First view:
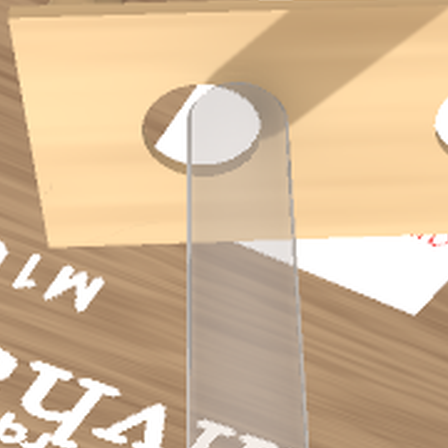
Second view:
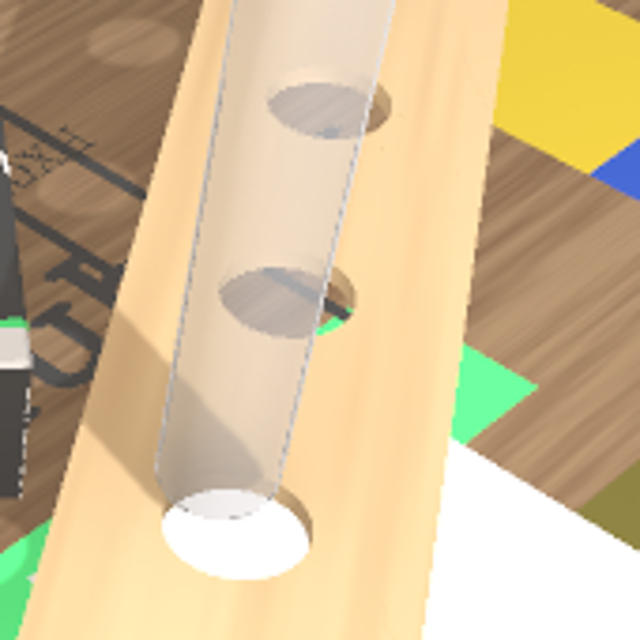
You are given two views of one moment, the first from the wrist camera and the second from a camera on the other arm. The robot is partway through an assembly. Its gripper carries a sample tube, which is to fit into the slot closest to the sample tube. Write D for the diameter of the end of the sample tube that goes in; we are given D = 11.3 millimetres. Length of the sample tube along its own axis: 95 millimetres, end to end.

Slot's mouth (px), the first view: (201, 131)
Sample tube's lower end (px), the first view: (237, 118)
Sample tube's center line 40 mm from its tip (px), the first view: (246, 394)
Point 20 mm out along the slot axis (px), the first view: (202, 257)
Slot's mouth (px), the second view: (237, 525)
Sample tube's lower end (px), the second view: (215, 480)
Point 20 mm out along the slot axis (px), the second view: (274, 347)
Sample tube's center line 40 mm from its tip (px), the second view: (297, 79)
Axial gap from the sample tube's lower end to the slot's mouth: 1.1 mm
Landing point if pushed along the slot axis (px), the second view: (214, 489)
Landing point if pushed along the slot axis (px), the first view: (236, 112)
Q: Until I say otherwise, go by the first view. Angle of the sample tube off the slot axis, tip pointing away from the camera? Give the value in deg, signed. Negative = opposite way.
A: 0
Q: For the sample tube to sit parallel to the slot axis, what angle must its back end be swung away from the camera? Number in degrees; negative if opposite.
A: 0
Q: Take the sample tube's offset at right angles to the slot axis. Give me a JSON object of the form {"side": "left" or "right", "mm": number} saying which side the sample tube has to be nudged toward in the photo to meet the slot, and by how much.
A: {"side": "left", "mm": 3.9}
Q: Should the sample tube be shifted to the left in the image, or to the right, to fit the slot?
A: It should be shifted to the left.
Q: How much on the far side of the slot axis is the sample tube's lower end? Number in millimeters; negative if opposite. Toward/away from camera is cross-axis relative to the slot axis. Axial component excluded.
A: -2.8
